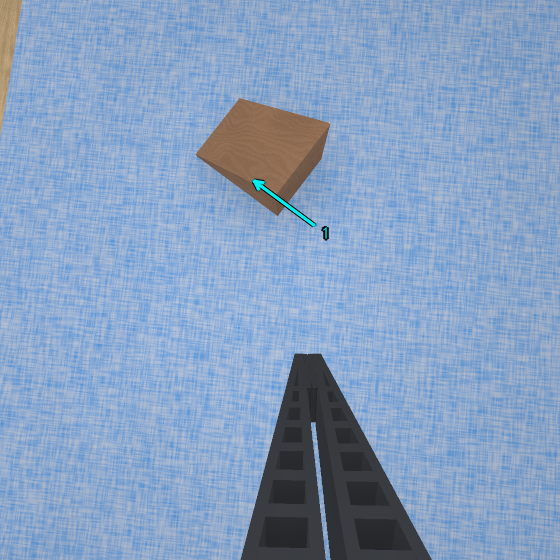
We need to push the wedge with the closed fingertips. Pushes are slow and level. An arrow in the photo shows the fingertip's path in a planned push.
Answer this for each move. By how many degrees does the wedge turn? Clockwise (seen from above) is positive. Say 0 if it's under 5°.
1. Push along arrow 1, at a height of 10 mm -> 35
